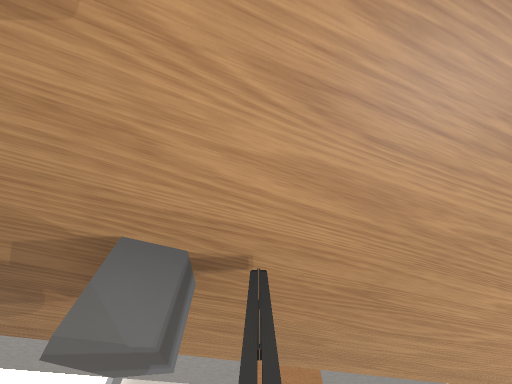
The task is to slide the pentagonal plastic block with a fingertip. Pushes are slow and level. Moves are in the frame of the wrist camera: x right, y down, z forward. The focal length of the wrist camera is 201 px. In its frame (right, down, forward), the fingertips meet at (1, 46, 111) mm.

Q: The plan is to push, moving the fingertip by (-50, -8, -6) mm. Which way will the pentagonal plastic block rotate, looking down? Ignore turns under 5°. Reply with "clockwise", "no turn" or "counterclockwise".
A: counterclockwise

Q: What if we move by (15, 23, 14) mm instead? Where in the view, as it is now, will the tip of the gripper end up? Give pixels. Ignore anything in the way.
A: (282, 303)

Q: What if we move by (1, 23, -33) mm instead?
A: (261, 369)
